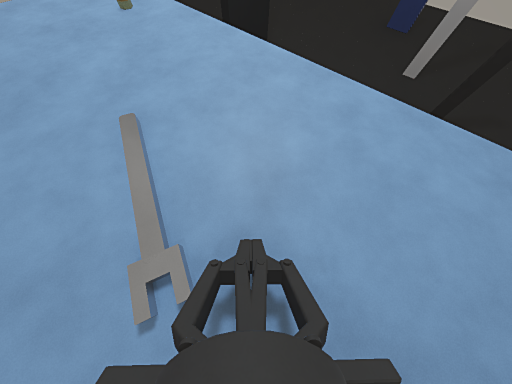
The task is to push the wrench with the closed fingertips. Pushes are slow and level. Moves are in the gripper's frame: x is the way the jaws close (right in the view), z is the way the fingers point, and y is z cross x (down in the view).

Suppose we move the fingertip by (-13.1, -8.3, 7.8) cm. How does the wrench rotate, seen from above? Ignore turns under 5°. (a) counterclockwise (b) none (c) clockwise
a

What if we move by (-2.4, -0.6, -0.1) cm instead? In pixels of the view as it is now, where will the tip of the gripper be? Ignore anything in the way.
(218, 238)
